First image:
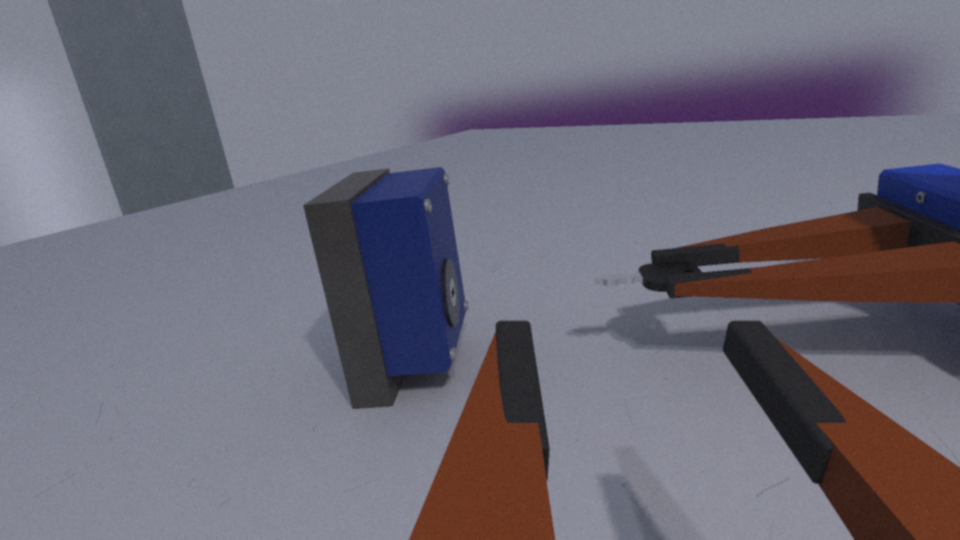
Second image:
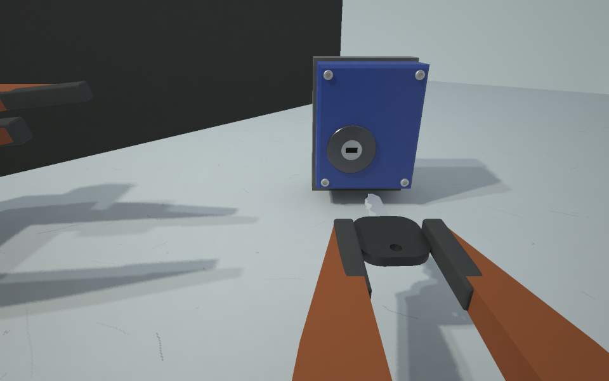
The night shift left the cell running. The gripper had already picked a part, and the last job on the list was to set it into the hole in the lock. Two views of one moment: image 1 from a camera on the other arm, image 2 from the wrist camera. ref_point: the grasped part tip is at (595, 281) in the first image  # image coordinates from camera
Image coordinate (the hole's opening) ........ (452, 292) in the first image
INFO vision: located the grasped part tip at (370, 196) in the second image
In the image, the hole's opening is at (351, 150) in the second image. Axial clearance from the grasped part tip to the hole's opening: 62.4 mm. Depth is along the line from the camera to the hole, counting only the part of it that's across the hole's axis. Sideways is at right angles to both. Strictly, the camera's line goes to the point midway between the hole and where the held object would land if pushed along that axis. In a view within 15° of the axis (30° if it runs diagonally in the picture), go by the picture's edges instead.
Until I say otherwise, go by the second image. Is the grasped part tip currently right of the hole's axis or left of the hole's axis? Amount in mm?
0 mm
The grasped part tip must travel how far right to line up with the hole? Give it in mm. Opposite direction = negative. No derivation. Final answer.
0
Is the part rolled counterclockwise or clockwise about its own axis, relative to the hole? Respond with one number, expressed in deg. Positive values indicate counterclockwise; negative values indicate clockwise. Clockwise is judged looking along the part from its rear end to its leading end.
0
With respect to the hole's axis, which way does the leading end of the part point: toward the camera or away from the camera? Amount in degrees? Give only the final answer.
Toward, 3°
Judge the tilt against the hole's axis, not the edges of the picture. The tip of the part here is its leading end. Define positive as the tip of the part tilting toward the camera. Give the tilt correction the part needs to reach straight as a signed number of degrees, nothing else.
-3
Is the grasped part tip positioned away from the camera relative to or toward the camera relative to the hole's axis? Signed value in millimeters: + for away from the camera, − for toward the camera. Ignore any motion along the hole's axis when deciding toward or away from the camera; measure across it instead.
1
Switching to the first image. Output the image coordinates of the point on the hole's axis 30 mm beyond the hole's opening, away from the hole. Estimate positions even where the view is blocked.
(520, 286)
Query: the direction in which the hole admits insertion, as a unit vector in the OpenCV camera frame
[-0.99, 0.10, 0.13]
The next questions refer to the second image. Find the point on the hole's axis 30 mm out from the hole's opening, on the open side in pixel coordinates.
(359, 167)
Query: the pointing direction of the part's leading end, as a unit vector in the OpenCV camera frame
[-0.04, -0.46, 0.89]
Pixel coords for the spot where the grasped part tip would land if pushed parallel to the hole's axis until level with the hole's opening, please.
(351, 151)
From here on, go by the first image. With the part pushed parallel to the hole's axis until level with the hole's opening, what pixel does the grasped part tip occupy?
(453, 294)
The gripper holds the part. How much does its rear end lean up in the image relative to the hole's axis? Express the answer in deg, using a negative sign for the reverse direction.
-1
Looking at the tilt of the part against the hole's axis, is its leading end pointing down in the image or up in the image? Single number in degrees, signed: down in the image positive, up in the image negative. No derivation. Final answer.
-1
